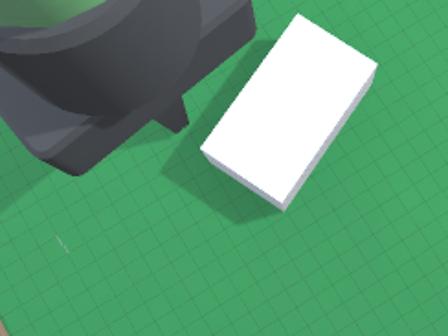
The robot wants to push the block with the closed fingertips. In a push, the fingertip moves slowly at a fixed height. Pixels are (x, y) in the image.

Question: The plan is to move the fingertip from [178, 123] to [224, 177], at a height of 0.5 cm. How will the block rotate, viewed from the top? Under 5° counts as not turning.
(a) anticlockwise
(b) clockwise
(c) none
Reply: a
